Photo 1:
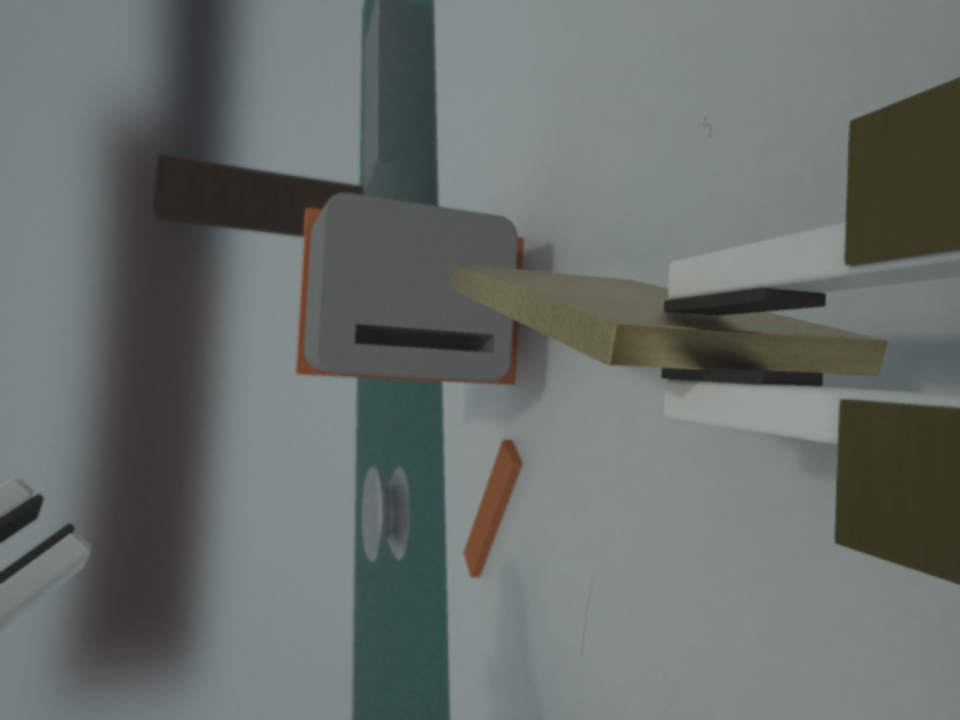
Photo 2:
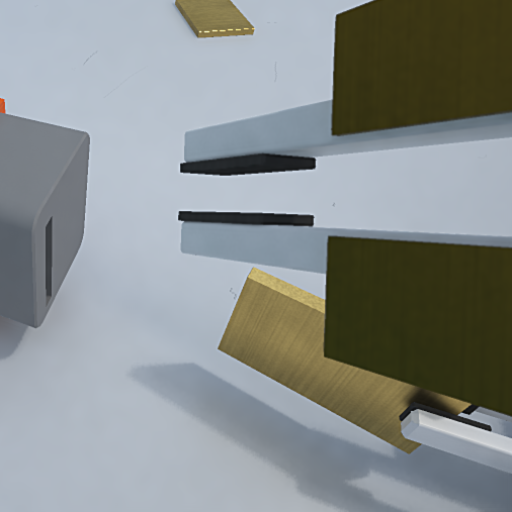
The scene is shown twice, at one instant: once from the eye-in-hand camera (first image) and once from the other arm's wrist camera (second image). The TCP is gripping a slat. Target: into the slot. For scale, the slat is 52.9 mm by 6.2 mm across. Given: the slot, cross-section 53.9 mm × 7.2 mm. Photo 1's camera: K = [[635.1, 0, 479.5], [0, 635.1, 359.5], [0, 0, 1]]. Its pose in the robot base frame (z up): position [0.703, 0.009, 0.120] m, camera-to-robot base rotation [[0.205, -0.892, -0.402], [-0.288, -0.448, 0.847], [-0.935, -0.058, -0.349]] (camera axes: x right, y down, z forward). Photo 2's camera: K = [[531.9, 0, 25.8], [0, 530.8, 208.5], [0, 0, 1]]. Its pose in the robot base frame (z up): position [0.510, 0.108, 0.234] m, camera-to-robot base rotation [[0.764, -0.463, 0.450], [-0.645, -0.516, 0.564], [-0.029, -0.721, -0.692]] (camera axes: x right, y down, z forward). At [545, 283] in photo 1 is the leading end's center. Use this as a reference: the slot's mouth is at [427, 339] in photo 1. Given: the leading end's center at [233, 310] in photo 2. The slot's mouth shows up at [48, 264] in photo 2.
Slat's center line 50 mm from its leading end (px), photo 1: [656, 318]
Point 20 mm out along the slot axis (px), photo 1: [443, 338]
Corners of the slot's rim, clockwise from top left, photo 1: [355, 323], [494, 334], [493, 353], [354, 343]
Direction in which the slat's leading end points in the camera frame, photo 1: [-0.33, -0.25, 0.91]
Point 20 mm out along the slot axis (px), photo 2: [92, 278]
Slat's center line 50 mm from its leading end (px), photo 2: [362, 376]
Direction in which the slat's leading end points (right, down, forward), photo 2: [-0.79, -0.41, 0.45]
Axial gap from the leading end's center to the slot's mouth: 78.0 mm
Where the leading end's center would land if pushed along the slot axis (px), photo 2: [60, 257]
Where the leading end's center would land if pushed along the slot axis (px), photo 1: [454, 303]
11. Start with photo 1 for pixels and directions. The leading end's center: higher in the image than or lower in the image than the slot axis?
Higher
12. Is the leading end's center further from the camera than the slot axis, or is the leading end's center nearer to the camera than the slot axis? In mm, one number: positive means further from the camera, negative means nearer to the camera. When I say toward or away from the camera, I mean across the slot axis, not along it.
12.6
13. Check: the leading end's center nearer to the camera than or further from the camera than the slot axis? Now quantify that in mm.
Further, 12.6 mm
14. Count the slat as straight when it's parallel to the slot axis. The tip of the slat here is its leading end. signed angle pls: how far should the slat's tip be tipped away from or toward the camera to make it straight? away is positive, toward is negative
-3°
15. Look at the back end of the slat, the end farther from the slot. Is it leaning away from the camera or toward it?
Toward it
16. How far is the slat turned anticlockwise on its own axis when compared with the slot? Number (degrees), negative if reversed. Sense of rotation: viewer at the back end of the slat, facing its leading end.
1
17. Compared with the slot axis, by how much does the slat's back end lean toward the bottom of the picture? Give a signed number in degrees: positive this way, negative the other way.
13
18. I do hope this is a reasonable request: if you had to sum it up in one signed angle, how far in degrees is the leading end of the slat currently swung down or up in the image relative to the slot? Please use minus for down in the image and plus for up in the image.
+13°
